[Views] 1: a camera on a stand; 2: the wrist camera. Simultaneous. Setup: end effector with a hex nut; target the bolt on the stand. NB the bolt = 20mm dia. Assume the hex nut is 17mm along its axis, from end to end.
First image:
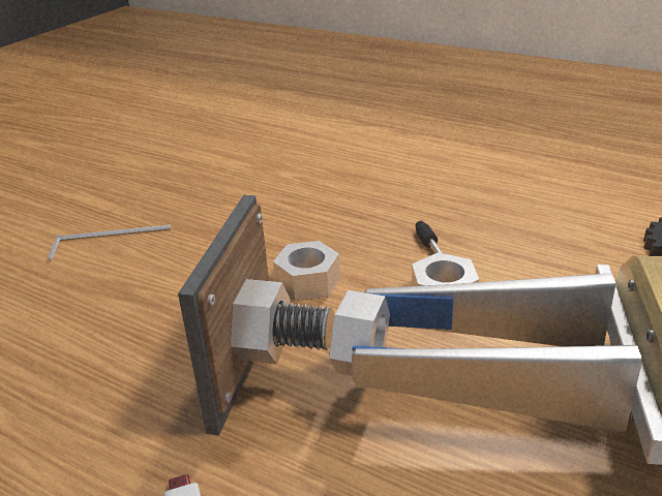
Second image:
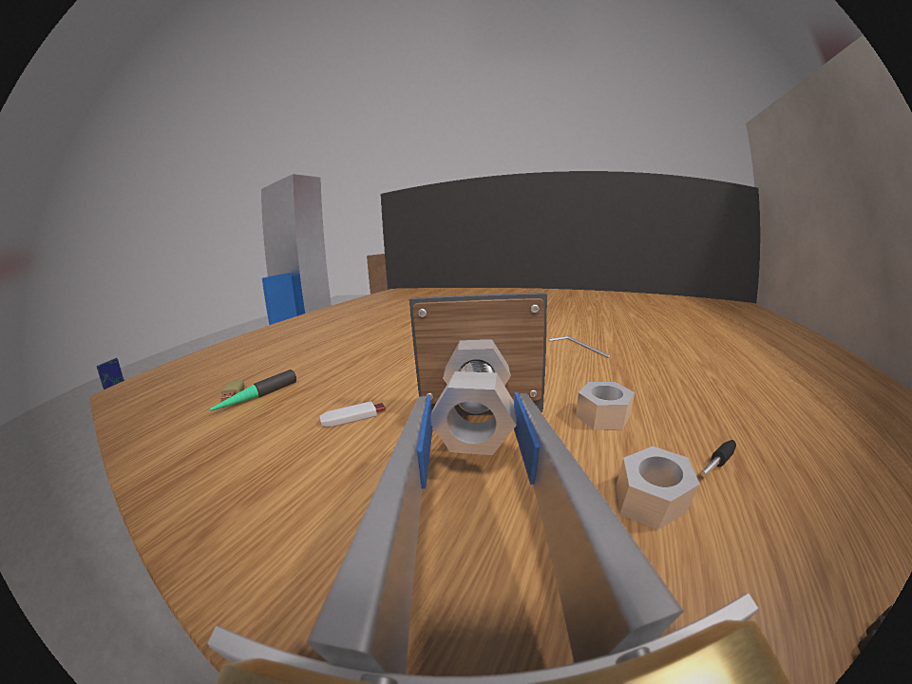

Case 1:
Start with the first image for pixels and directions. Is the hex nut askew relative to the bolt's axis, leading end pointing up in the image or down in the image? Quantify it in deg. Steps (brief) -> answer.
Leading end at [341, 331]
10 mm back along its center line: [363, 335]
If it were straight, that would be at [364, 334]
The difference has a component of 1.6 px down in the image
At about 2.31 px/mm, that's 1.6 / 2.31 = 0.7 mm
Its rear end leans asin(0.7 / 10) = 4° that way, so its leading end points up in the image
Final answer: up, 4°
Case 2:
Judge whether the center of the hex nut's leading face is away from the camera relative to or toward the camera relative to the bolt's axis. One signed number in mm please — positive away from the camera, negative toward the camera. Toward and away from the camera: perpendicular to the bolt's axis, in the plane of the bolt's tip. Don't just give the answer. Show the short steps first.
The first image: leading end at [341, 331], bolt at [330, 328]
The second image: leading end at [476, 403], bolt at [476, 396]
Let g be the gap along the axis, d the offset away from the first image's camera, and s the offset downward in the first image
s ≈ 0.8 mm
In the first image it looks 5.3 mm out along the axis: 0.98 g + 0.2 d = 5.3
In the second image it looks 0.1 mm across the axis (right is positive): 0.8 d - 0.6 s = 0.1
Solving: g = 5.3 mm, d = 0.7 mm
Final answer: +0.7
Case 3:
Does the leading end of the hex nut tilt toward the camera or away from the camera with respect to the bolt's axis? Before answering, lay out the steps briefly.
If it were straight, the hex nut would be seen about 80° from end-on
It's seen about 75° from end-on
Its rear end leans 80 - 75 = 5° toward the camera, so its leading end points away from the camera
Final answer: away
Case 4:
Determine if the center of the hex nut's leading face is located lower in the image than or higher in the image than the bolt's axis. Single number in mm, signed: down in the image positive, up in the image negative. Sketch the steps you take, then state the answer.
Leading end at [341, 331], bolt at [330, 328]
Gap along the axis ≈ 5.3 mm
Pushed straight on, it lands at [330, 330]
Its miss has a component of 1.8 px down in the image
Scale that way ≈ 2.29 px/mm
Offset = 1.8 / 2.29 = 0.8 mm
Final answer: +0.8
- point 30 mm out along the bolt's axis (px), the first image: [398, 335]
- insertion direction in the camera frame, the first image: [-0.98, -0.08, 0.21]
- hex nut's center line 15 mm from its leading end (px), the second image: [471, 420]
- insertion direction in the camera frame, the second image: [0.07, -0.29, 0.95]
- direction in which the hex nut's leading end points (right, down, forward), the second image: [0.17, -0.30, 0.94]
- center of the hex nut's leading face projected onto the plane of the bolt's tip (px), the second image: [476, 398]
